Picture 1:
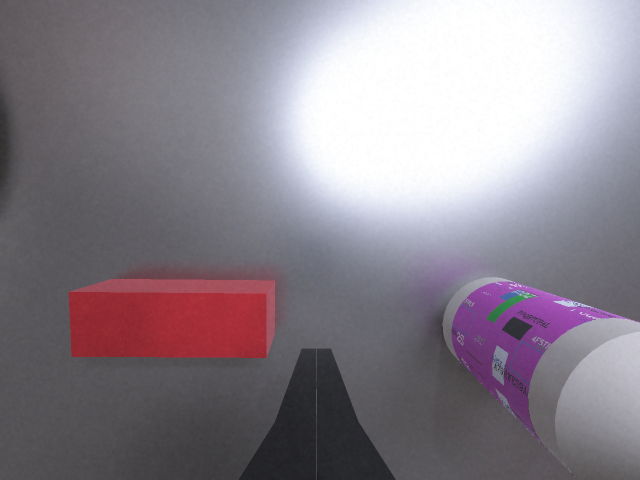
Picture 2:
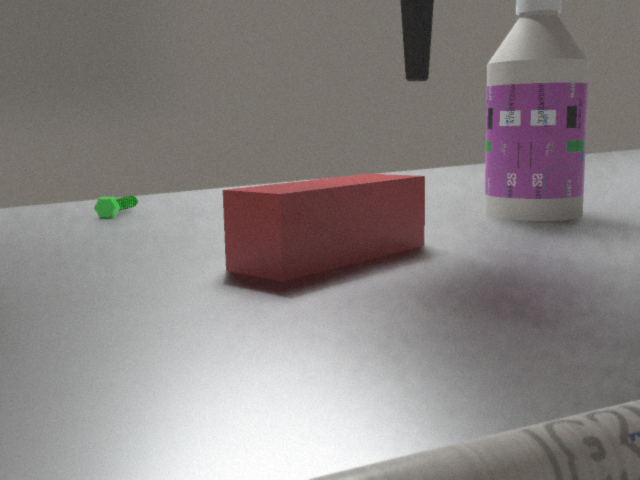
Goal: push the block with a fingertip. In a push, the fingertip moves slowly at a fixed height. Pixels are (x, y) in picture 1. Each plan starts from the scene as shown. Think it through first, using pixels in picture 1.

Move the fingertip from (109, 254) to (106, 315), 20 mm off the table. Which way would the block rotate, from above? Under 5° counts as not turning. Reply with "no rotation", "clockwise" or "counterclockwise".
Center of mass: (182, 315)
Looking along the push, its line passes 47 mm right of the center of mass.
Pushing on the right turns it counterclockwise.
Answer: counterclockwise

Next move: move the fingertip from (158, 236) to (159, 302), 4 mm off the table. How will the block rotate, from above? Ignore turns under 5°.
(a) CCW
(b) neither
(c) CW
Center of mass: (182, 315)
Looking along the push, its line passes 22 mm right of the center of mass.
Pushing on the right turns it counterclockwise.
Answer: a

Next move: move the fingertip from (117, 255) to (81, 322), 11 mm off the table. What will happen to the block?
Center of mass: (182, 315)
Looking along the push, its line passes 58 mm right of the center of mass.
Pushing on the right turns it counterclockwise.
Answer: It slides, and turns counterclockwise by about 20° (seen from above).

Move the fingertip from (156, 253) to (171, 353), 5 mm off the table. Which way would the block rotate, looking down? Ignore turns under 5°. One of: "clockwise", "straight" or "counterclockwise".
Center of mass: (182, 315)
Looking along the push, its line passes 18 mm right of the center of mass.
Pushing on the right turns it counterclockwise.
Answer: counterclockwise

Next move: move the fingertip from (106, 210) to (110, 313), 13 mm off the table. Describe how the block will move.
Center of mass: (182, 315)
Looking along the push, its line passes 50 mm right of the center of mass.
Pushing on the right turns it counterclockwise.
Answer: It slides, and turns counterclockwise by about 20° (seen from above).
